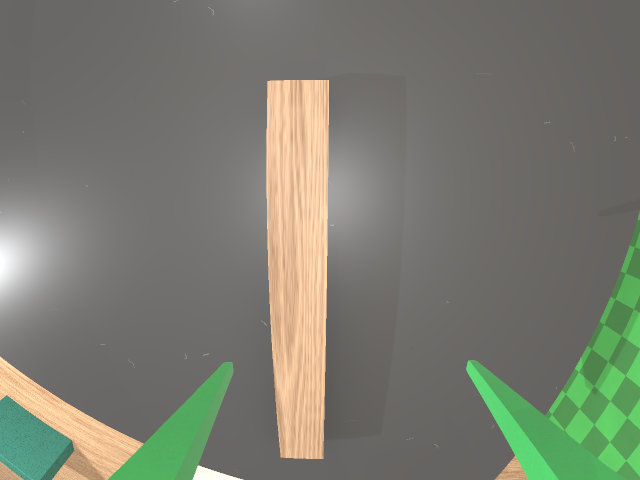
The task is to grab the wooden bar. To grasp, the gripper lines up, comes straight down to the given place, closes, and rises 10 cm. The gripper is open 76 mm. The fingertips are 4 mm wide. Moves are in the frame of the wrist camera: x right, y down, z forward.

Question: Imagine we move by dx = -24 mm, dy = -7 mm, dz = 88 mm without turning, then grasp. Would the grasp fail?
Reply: No.
